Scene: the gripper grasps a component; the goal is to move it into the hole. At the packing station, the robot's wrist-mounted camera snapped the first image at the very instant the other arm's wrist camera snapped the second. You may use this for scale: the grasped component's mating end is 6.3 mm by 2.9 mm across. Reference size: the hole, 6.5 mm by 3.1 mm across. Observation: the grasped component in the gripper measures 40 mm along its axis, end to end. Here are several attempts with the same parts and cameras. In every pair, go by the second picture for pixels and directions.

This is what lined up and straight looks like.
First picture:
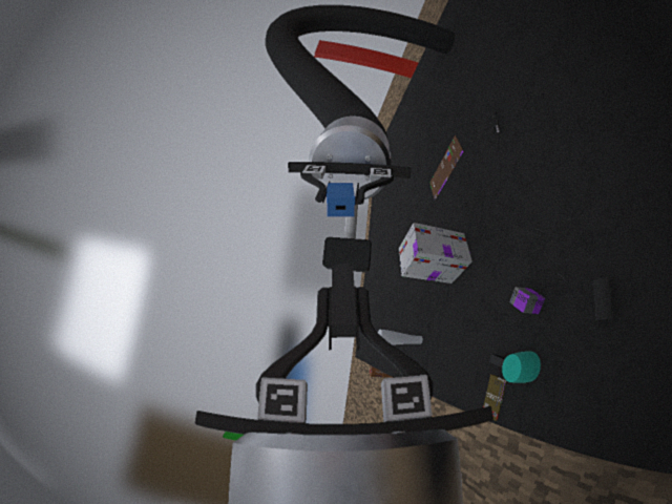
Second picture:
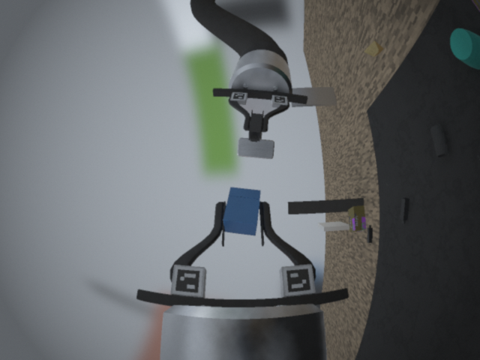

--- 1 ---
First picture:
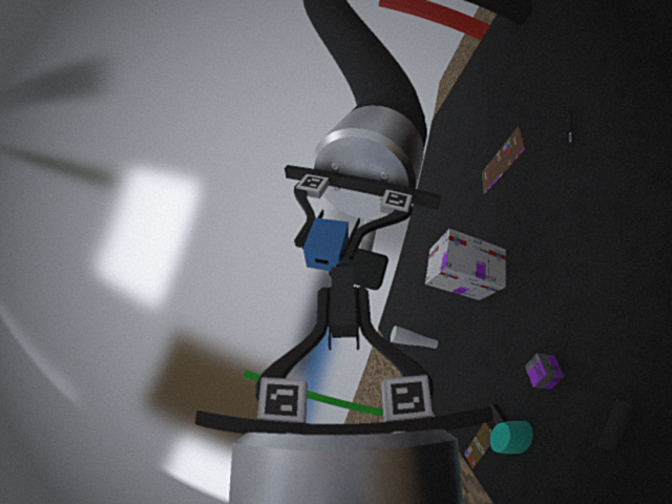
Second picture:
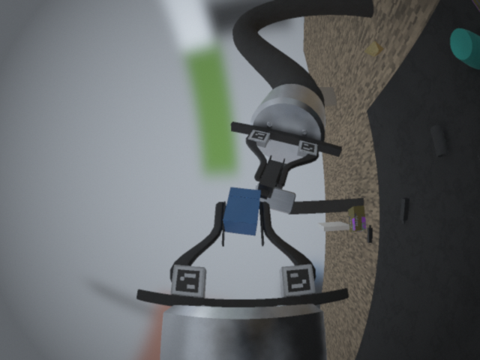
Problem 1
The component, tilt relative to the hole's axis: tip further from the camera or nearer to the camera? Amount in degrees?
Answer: 11° nearer

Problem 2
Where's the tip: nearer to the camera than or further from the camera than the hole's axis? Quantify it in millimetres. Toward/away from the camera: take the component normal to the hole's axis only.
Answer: 1 mm further

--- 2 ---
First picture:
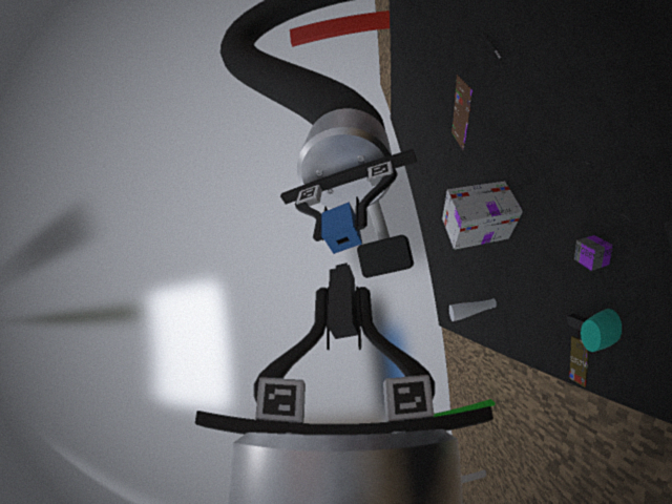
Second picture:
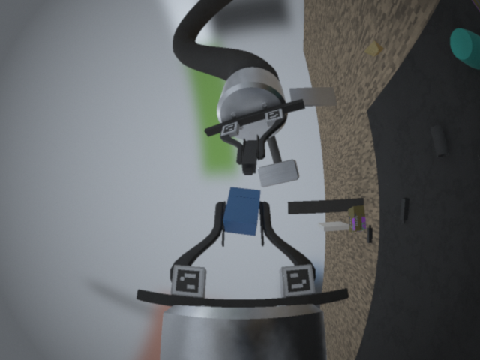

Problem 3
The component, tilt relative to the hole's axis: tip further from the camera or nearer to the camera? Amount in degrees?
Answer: 5° nearer

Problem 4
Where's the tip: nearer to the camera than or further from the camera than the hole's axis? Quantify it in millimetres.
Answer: 3 mm further

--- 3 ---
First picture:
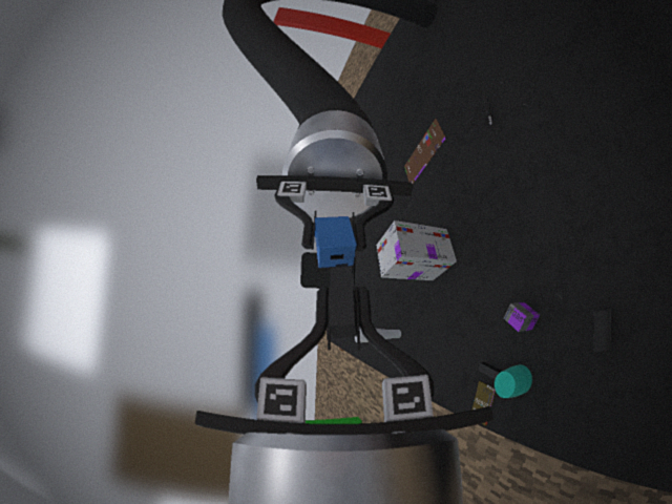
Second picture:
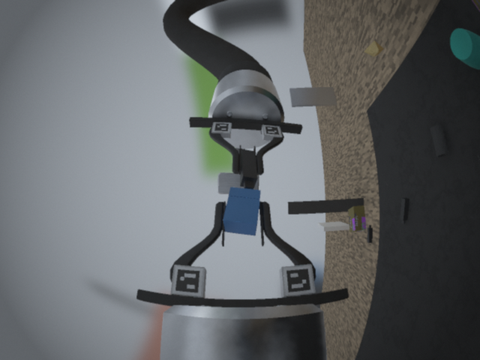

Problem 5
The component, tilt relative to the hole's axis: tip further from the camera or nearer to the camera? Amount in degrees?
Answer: 8° nearer

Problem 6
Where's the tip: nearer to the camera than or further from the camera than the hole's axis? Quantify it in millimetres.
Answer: 0 mm
